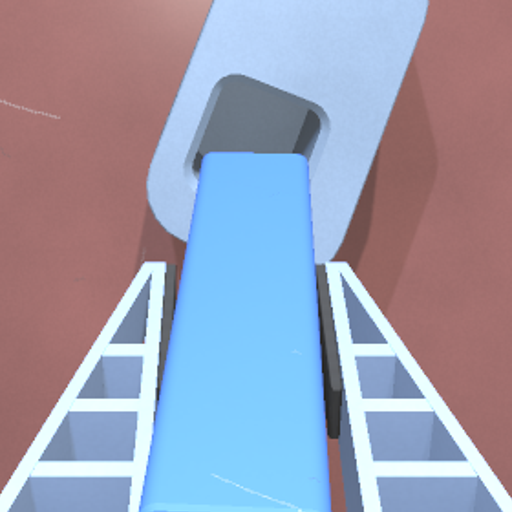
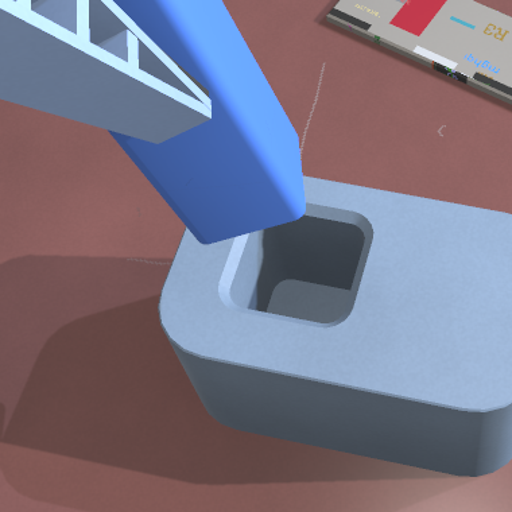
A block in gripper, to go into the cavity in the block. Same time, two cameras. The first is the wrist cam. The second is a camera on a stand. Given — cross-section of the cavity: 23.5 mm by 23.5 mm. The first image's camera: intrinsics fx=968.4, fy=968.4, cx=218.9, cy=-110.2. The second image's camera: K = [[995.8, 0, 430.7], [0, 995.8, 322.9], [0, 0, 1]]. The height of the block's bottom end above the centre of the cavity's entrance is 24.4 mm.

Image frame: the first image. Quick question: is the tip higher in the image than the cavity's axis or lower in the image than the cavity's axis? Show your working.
Tip at (255, 201), cavity at (257, 148)
Gap along the axis ≈ 24.4 mm
Pushed straight in, it lands at (250, 173)
Its miss has a component of 25.7 px toward the bottom of the picture
Scale that way ≈ 4.7 px/mm
Offset = 25.7 / 4.7 = 5.5 mm
So: Lower

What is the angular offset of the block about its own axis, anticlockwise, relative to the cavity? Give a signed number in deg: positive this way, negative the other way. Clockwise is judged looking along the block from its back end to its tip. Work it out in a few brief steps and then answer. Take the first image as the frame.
Across its tip, its midline runs from (204, 200) to (305, 203)
Matched to the cavity, that would run from (208, 183) to (301, 220)
So it's rolled about 21° anticlockwise
So: 21

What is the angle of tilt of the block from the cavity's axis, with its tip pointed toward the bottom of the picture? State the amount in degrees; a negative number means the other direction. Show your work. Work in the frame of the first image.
Tip at (255, 201)
50 mm back along its center line: (246, 372)
If it were straight, that would be at (268, 290)
The difference has a component of 85.2 px toward the bottom of the picture
At about 7.36 px/mm, that's 85.2 / 7.36 = 11.6 mm
Its back end leans asin(11.6 / 50) = 13° that way, so its tip points toward the top of the picture
So: -13

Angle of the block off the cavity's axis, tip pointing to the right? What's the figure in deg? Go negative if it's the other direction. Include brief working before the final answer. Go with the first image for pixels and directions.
Tip at (255, 201)
50 mm back along its center line: (246, 372)
If it were straight, that would be at (268, 290)
The difference has a component of 21.9 px to the left
At about 7.15 px/mm, that's 21.9 / 7.15 = 3.1 mm
Its back end leans asin(3.1 / 50) = 4° that way, so its tip points to the right
So: 4
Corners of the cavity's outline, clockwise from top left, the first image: (226, 77), (327, 116), (288, 220), (186, 179)
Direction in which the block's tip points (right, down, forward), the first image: [0.06, -0.16, 0.99]
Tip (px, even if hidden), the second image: (249, 188)
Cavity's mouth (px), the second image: (297, 260)
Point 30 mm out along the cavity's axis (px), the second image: (276, 171)
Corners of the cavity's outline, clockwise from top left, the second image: (257, 201), (368, 222), (339, 322), (222, 299)
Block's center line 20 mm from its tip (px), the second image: (200, 116)
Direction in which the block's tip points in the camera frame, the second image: [0.24, 0.46, 0.86]
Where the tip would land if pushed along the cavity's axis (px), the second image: (269, 258)
